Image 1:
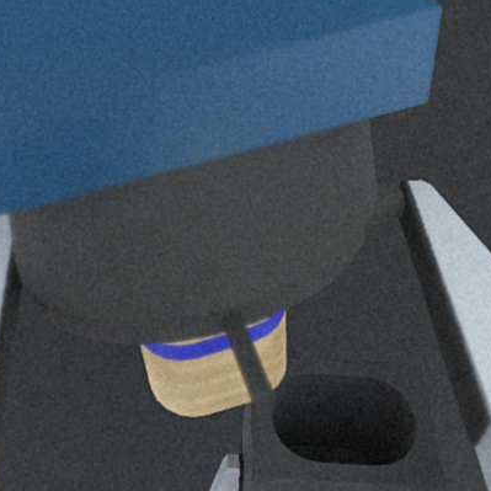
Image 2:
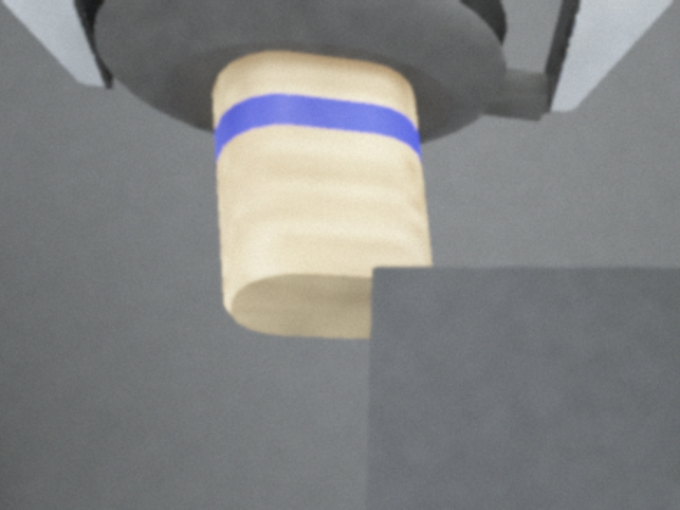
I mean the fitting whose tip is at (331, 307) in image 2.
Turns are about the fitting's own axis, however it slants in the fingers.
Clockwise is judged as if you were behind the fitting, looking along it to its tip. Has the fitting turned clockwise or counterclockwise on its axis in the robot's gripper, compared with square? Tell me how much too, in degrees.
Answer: counterclockwise, 13°
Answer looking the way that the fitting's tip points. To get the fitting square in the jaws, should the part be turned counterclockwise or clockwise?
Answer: clockwise
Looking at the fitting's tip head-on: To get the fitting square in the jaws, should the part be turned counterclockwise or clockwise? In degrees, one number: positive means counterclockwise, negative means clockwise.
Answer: 13
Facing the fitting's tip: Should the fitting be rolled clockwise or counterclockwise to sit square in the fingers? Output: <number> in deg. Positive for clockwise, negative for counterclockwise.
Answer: -13
